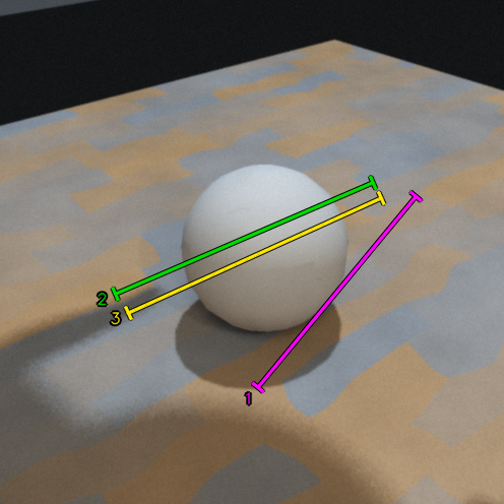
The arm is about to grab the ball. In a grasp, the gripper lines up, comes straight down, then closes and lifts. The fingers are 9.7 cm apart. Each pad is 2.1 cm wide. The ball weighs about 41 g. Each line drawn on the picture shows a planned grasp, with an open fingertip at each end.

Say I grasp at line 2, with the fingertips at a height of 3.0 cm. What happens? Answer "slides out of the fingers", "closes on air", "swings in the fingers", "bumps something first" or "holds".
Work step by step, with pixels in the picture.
Open fingertips: [115, 293] and [373, 182]
Way in: clear.
The fingers overlap it by 2.0 cm from their tips.
Width at the pads: 4.9 cm
Once gripped, the pads press on it about 10° from head-on.
Weight: about 41 g
Center of mass: [265, 248], 0.2 cm horizontally from the middle of where it's gripped
The pads can hold that.
Answer: holds
